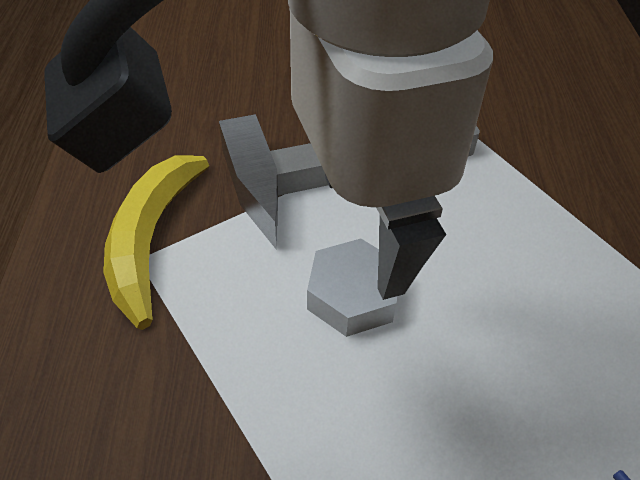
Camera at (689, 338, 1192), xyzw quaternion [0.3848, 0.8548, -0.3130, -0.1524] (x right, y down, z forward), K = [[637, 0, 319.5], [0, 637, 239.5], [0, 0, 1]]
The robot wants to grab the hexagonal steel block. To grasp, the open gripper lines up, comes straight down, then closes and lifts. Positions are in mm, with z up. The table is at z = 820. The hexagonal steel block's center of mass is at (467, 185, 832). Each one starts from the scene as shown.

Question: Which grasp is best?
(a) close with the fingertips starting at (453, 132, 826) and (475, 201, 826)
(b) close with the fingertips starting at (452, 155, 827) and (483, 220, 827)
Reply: (b)

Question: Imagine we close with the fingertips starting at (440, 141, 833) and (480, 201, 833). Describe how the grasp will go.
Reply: A finger hits the hexagonal steel block on the way in.

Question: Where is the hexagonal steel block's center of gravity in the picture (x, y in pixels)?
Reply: (353, 286)

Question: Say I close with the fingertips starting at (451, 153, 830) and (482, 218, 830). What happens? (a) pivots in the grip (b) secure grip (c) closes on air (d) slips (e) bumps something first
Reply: b

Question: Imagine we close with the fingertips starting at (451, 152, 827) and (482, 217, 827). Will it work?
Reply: Yes
